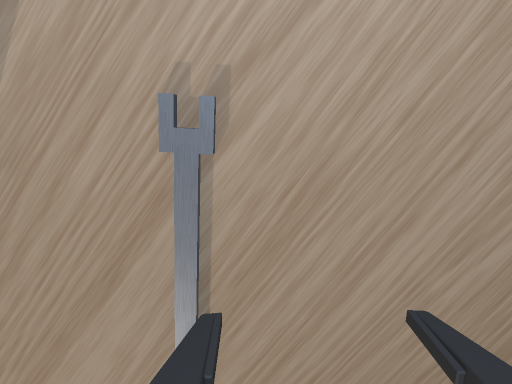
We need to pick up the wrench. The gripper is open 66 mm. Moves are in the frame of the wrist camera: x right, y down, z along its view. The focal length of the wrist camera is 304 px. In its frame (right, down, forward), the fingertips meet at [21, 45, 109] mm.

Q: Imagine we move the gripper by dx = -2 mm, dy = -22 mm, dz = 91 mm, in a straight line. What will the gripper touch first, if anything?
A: Nothing
